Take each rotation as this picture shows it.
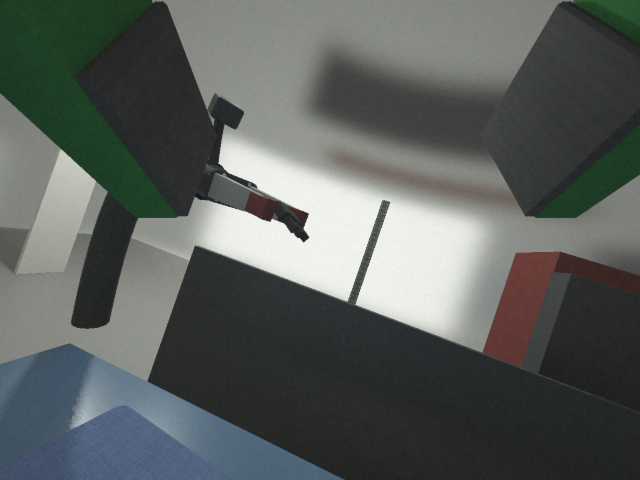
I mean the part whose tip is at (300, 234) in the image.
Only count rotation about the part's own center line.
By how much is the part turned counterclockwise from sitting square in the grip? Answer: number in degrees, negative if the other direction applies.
-18
